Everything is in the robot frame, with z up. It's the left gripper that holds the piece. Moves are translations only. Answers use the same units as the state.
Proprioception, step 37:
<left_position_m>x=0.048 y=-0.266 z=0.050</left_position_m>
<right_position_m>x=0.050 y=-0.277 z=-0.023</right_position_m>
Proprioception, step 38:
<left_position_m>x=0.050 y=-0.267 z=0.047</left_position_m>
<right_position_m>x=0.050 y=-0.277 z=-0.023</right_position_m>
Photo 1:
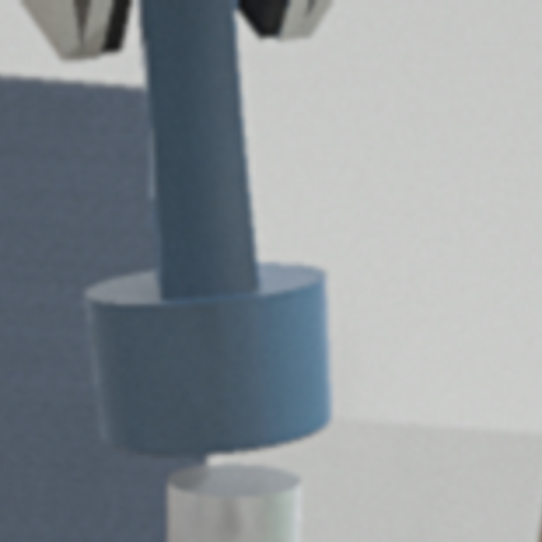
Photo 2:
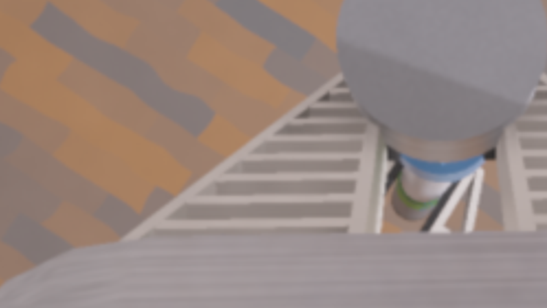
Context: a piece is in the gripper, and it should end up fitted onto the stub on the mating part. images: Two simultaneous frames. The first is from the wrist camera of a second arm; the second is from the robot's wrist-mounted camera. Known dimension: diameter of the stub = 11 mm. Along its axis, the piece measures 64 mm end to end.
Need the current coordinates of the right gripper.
x=0.050 y=-0.277 z=-0.023
